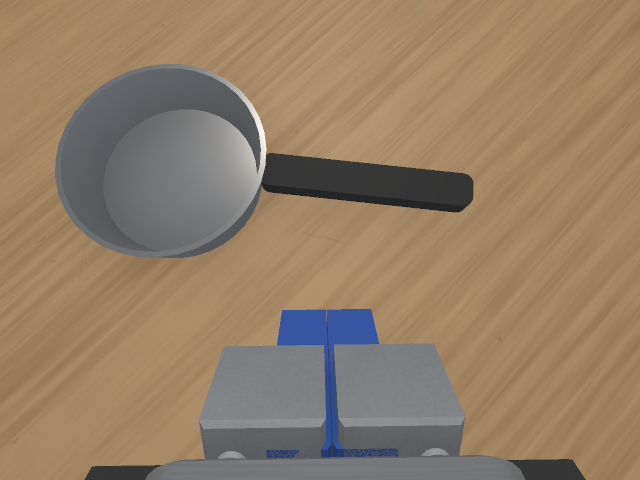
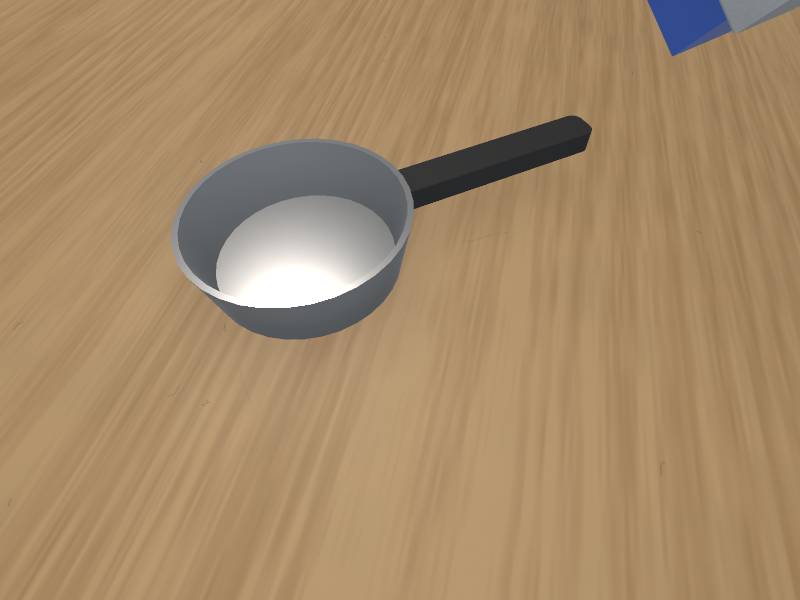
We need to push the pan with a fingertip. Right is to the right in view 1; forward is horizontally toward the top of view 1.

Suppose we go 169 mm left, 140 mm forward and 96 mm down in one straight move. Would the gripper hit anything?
No
